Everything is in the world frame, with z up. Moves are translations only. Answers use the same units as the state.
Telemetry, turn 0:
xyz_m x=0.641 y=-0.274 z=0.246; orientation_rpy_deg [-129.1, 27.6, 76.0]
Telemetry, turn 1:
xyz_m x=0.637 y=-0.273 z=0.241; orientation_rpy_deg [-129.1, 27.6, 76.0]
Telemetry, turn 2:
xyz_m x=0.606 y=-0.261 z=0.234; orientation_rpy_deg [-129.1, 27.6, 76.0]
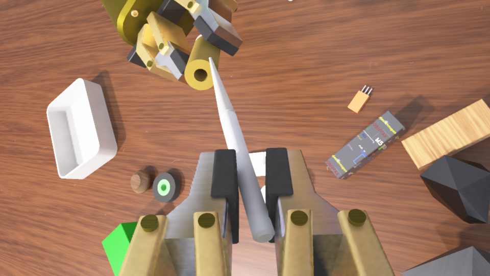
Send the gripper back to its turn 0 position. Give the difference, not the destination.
x=0.035 y=-0.013 z=0.012

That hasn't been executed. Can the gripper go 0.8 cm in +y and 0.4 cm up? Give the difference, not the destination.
x=0.000 y=0.008 z=0.004
